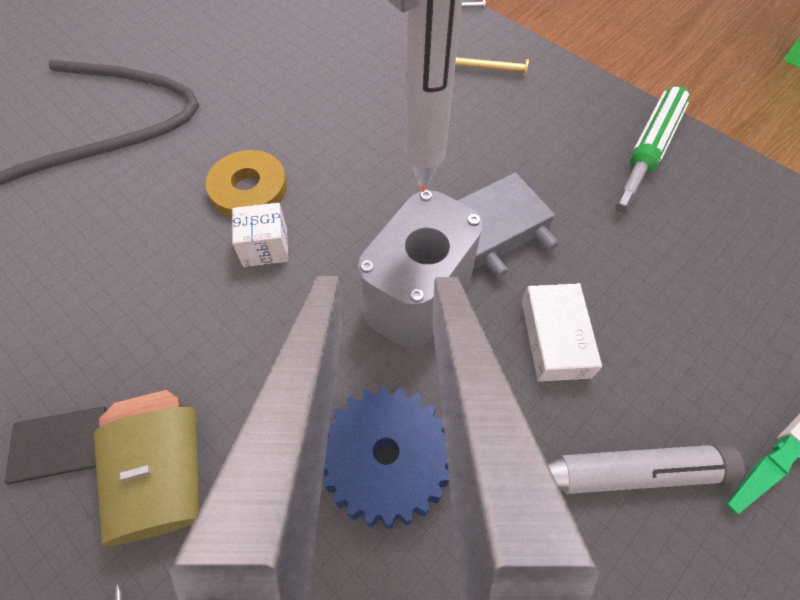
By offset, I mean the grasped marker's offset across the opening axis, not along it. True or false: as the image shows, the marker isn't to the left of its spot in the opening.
False

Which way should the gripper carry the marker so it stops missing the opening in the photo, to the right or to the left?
It should carry it to the right.

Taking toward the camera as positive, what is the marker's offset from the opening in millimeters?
-8.0 mm

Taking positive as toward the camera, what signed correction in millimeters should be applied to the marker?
+8.0 mm

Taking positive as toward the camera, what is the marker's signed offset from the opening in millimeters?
-8.0 mm
